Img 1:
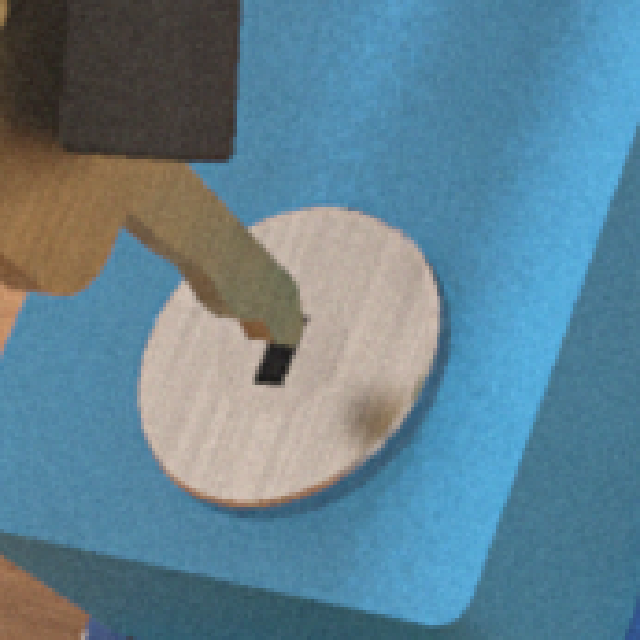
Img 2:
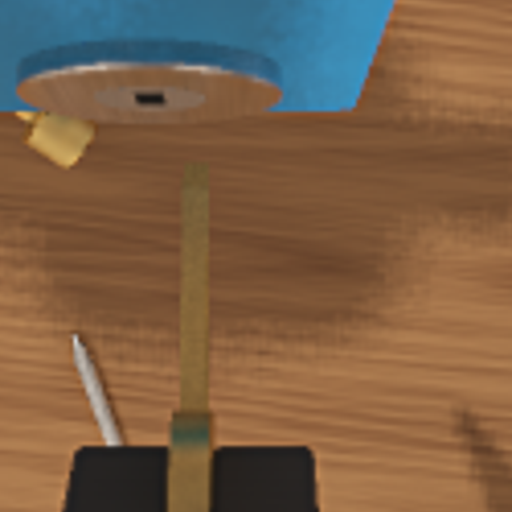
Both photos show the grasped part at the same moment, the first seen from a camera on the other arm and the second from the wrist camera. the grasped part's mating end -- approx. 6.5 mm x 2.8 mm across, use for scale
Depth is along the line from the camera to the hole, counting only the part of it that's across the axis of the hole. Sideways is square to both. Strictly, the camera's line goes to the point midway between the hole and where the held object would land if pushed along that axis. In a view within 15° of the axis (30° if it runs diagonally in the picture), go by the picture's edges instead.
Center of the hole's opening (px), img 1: (280, 350)
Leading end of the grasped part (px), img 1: (286, 333)
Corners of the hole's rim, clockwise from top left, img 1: (279, 313), (309, 317), (282, 388), (251, 383)
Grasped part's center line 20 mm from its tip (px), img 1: (165, 208)
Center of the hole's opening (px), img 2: (150, 98)
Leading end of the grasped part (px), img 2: (196, 165)
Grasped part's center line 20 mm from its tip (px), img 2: (194, 353)
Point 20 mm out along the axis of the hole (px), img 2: (146, 283)
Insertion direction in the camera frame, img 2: [0.00, -0.95, 0.30]
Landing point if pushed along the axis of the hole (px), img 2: (197, 101)
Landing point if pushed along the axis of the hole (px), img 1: (324, 372)
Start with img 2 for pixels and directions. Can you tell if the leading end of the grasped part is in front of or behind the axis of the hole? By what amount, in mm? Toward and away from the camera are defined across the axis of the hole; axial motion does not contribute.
1.2 mm behind
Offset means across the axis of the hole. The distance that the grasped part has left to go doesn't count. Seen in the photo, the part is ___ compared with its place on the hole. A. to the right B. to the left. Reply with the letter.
A
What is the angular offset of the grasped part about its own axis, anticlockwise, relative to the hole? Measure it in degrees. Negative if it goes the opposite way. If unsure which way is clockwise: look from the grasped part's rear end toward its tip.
0
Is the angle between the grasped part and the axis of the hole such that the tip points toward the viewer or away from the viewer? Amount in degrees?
0 degrees
